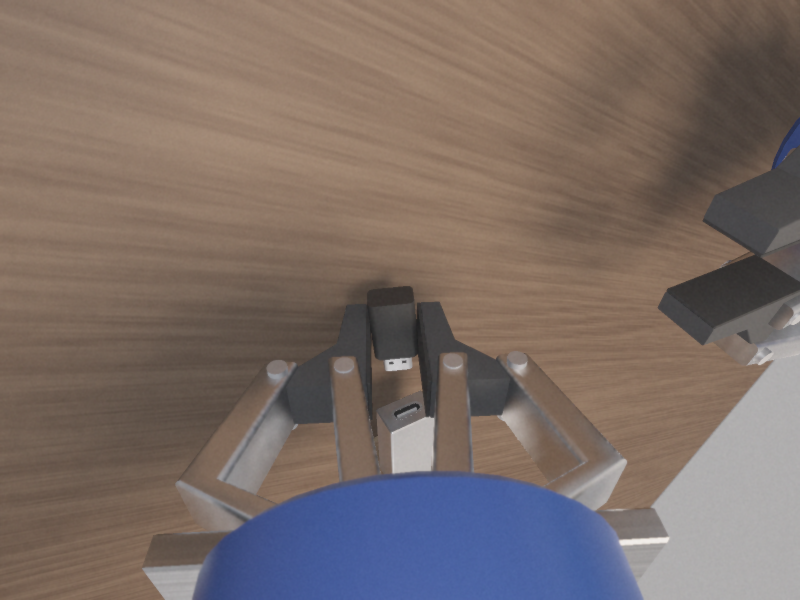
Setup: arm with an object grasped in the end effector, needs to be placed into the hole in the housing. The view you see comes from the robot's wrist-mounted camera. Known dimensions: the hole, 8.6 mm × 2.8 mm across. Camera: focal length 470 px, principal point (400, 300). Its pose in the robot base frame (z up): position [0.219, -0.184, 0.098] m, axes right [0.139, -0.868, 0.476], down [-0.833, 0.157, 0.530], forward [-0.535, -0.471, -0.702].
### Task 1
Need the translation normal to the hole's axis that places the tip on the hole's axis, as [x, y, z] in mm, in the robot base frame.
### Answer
[0.0, -0.3, 4.6]
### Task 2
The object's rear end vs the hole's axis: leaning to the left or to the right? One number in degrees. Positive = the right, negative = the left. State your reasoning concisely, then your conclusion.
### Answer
Tip at (398, 367)
20 mm back along its center line: (392, 313)
If it were straight, that would be at (397, 314)
The difference has a component of 5.2 px to the left
At about 3.76 px/mm, that's 5.2 / 3.76 = 1.4 mm
Its rear end leans asin(1.4 / 20) = 4° that way, so its tip points to the right
=> -4
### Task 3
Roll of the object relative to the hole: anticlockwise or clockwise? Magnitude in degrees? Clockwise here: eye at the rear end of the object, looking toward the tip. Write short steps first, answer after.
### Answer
Across its tip, its midline runs from (384, 369) to (412, 366)
Matched to the hole, that would run from (386, 373) to (410, 362)
So it's rolled about 25° clockwise
=> Clockwise, 25°
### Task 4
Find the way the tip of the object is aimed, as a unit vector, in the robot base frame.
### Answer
[-0.97, -0.22, 0.05]
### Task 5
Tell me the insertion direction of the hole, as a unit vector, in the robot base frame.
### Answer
[-0.99, -0.17, 0.00]
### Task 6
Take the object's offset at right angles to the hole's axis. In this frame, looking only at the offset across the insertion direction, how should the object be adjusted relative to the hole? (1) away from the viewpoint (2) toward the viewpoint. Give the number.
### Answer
2
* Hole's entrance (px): (407, 410)
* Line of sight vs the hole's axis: 39°
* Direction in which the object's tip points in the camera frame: [0.08, 0.80, 0.59]
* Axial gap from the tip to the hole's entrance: 14.4 mm
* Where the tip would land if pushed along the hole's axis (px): (399, 400)
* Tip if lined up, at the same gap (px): (406, 377)
